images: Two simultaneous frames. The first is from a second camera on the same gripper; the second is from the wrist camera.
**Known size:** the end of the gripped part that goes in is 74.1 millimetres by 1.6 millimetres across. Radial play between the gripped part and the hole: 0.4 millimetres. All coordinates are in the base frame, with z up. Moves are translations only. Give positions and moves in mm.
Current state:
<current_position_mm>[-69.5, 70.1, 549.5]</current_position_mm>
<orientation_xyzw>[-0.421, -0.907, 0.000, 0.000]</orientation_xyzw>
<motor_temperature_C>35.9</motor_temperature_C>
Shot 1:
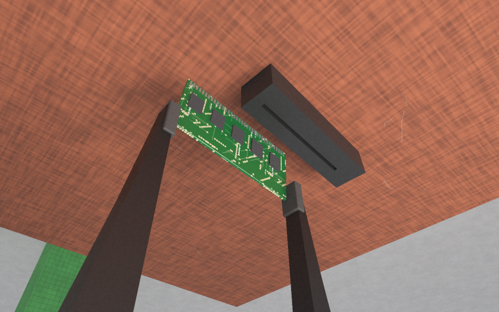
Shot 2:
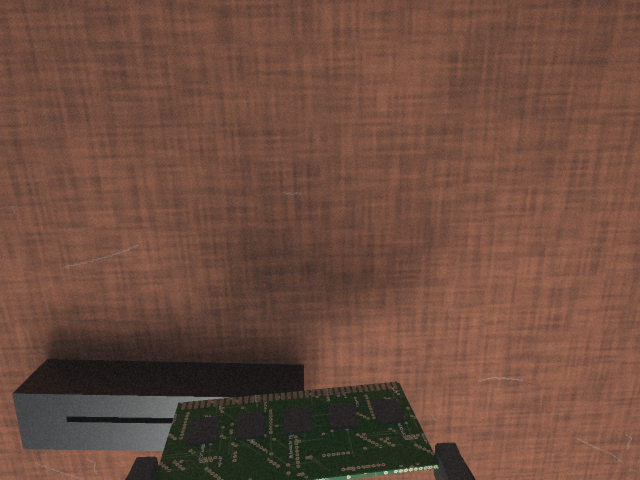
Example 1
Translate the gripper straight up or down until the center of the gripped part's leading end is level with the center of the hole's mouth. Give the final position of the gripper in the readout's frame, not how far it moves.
[-69.5, 70.1, 546.3]
